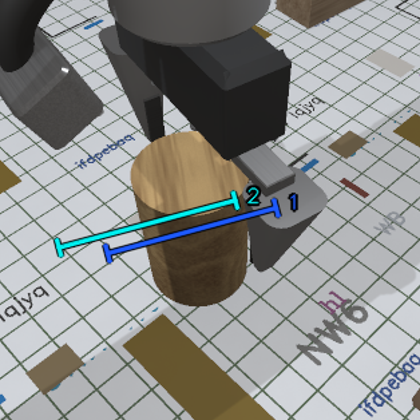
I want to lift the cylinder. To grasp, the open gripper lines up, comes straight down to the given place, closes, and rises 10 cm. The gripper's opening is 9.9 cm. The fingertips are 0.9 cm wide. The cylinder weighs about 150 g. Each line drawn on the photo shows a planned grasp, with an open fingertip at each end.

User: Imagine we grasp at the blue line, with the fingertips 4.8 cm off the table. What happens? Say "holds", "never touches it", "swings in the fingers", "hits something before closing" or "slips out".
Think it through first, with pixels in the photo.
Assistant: Open fingertips: (107, 253) and (276, 207)
Way in: clear.
The fingers overlap it by 3.6 cm from their tips.
Width at the pads: 5.9 cm
Once gripped, the pads press on it about 5° from head-on.
Weight: about 150 g
Center of mass: (195, 223), 0.9 cm horizontally from the middle of where it's gripped
The pads can hold that.
Answer: holds
